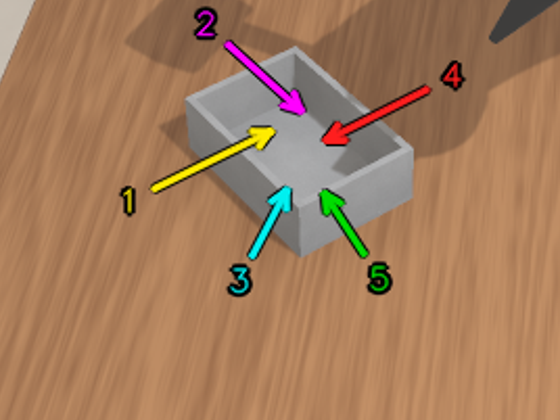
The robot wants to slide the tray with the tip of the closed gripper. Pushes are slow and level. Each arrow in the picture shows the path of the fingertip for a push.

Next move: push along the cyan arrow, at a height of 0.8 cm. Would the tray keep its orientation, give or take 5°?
No.
